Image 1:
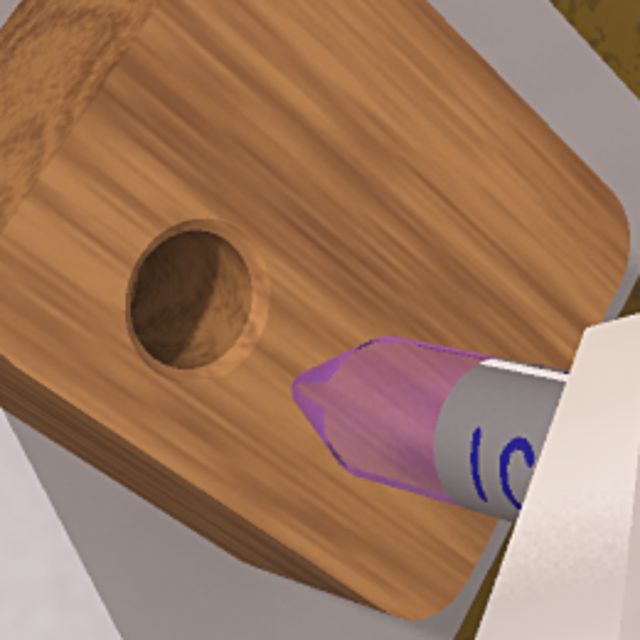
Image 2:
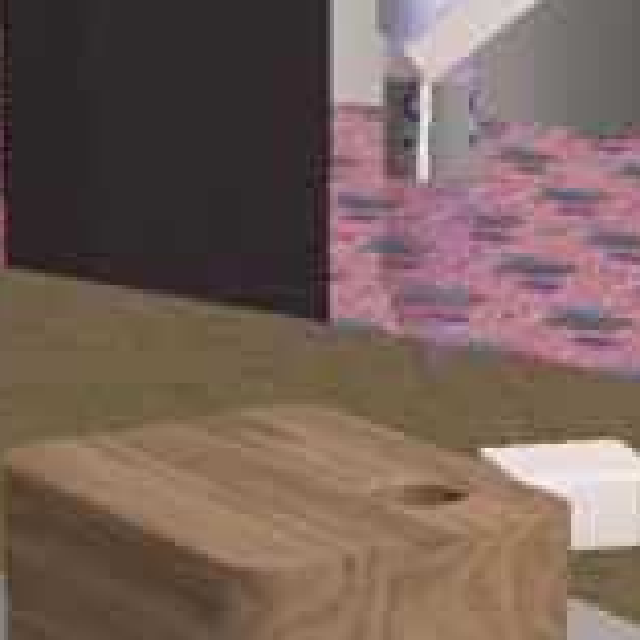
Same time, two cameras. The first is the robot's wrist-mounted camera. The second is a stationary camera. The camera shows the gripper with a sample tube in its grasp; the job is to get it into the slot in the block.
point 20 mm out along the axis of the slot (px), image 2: [418, 357]
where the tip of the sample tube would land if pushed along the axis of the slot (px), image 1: [207, 366]
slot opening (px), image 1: [200, 301]
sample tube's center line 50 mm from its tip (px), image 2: [432, 20]
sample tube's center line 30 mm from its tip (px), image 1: [507, 438]
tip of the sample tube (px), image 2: [426, 362]
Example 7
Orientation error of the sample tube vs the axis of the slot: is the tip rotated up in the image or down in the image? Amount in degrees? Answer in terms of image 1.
up, 0.7 degrees
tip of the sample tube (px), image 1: [305, 388]
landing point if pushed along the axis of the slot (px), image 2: [424, 476]
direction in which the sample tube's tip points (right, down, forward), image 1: [-0.74, -0.06, 0.67]
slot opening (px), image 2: [416, 489]
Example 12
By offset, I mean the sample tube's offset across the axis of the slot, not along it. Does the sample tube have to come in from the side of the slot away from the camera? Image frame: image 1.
Yes
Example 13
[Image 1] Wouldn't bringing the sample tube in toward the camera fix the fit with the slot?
Yes
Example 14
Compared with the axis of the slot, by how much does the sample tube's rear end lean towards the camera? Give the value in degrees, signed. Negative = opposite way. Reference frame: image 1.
-0.6
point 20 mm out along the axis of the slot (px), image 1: [311, 321]
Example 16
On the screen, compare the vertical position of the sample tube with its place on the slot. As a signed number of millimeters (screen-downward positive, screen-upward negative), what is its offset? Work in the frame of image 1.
+6.6 mm
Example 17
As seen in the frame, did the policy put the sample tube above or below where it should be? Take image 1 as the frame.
Below
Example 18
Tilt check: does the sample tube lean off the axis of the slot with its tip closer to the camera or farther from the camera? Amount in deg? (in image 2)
closer, 0.9 degrees
